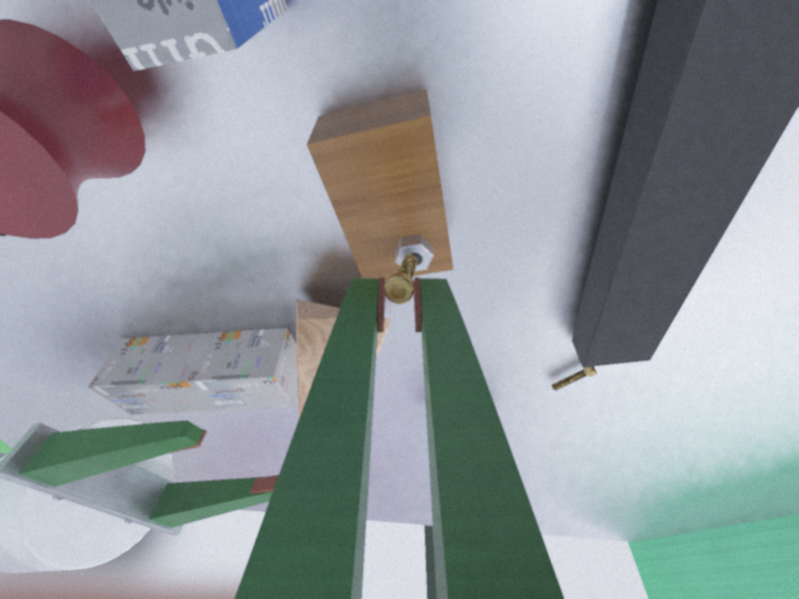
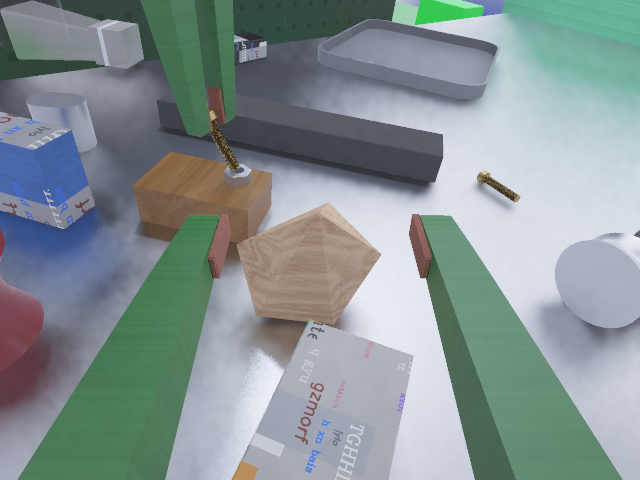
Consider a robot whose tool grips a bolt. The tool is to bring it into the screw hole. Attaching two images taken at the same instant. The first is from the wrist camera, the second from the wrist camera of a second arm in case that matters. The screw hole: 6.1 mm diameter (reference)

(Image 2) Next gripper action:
Tilt the bolt's back end 25 degrees to the right and 9 degrees nearer to the camera, pivoting on its tip. Shift the bolt 0.10 cm to the right and 0.08 cm further from the camera. Then slide it straight in.
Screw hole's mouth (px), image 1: (414, 259)
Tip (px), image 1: (410, 260)
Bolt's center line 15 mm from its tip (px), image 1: (404, 274)
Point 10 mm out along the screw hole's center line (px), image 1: (414, 280)
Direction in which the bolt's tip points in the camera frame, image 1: [0.14, -0.37, 0.92]
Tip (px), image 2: (235, 168)
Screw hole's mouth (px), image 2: (237, 169)
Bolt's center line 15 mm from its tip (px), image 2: (219, 139)
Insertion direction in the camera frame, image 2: [-0.10, 0.76, 0.64]
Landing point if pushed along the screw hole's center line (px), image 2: (235, 170)
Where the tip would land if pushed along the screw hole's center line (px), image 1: (410, 258)
